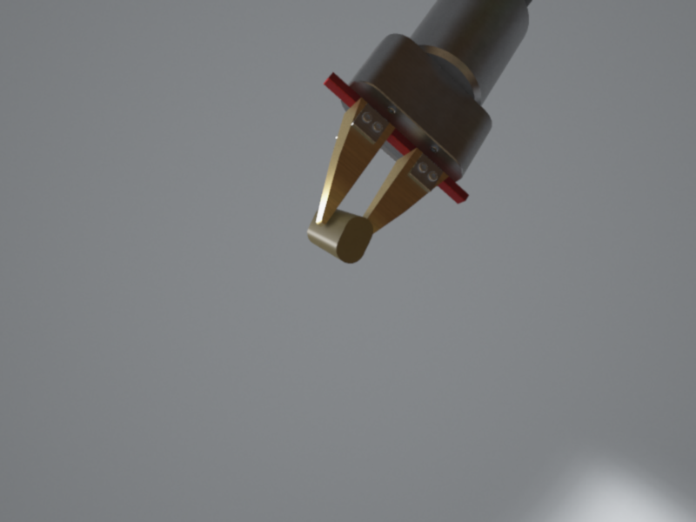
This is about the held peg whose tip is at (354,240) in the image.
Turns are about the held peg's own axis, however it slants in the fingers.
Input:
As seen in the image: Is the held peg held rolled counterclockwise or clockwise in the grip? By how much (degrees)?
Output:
13° counterclockwise
